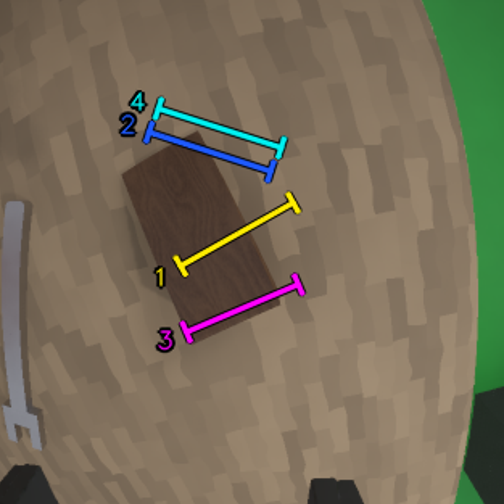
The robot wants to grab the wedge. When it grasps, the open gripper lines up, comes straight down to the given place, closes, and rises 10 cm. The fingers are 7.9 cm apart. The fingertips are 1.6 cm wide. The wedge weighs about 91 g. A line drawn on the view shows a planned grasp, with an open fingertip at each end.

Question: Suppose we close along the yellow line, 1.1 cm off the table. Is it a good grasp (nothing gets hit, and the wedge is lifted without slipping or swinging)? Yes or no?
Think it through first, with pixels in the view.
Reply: Open fingertips: (180, 266) and (293, 202)
Way in: a finger hits the wedge at (172, 290).
Answer: No
